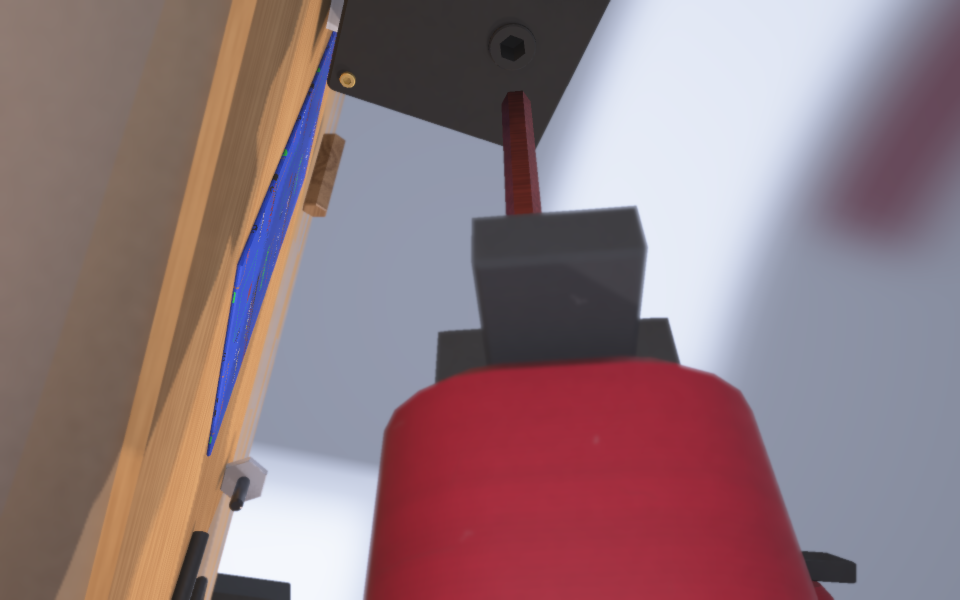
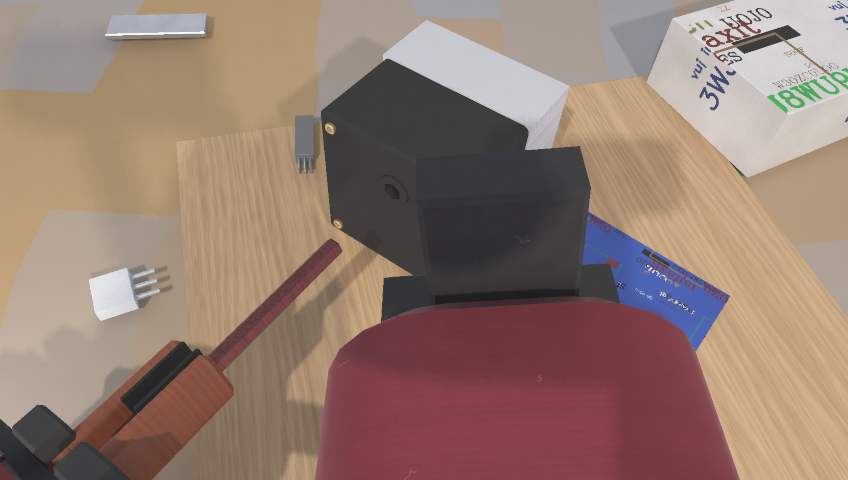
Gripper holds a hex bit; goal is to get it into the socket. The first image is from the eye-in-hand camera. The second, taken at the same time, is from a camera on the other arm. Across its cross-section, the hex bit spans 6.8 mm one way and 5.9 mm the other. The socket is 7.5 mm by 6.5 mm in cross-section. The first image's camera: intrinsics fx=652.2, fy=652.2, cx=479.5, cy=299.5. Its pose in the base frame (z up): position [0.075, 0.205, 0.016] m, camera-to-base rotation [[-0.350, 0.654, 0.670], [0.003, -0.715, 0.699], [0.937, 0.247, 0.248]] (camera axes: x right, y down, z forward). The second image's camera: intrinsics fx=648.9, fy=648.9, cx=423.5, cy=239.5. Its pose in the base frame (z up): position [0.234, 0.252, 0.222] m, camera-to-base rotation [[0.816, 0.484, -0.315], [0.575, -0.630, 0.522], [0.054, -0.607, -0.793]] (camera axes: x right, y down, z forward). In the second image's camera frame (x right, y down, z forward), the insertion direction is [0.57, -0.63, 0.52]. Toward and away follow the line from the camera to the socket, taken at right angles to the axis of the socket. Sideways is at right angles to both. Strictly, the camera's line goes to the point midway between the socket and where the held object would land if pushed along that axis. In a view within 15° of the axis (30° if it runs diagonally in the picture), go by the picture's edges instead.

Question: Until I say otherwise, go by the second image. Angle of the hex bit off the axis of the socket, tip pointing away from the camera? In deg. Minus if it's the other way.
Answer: 0
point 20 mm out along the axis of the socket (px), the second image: x=356, y=226
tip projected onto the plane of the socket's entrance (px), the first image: x=511, y=45
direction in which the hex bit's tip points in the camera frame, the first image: [0.00, -0.71, 0.70]
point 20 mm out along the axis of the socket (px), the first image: x=515, y=84
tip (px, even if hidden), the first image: x=515, y=102
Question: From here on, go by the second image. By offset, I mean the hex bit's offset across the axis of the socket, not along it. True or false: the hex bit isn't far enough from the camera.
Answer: False
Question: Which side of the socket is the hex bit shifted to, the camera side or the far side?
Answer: The far side, 1 mm.
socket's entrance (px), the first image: x=512, y=48
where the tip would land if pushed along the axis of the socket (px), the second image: x=390, y=191
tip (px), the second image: x=335, y=245
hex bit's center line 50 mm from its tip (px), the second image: x=222, y=355
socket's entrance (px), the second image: x=392, y=191
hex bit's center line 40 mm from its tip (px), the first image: x=523, y=207
